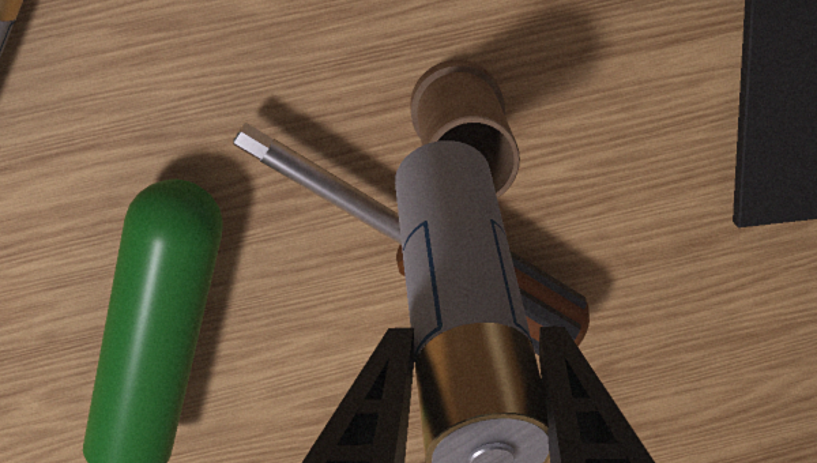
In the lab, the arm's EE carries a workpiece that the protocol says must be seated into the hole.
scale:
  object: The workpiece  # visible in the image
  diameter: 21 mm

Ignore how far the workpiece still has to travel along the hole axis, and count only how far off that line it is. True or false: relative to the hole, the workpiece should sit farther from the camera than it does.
True

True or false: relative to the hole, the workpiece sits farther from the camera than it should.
False

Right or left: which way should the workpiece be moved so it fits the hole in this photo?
right

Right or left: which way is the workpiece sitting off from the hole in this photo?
left

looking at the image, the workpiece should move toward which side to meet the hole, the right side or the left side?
the right side

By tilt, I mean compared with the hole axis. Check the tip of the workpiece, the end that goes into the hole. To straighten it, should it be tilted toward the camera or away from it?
Away from it
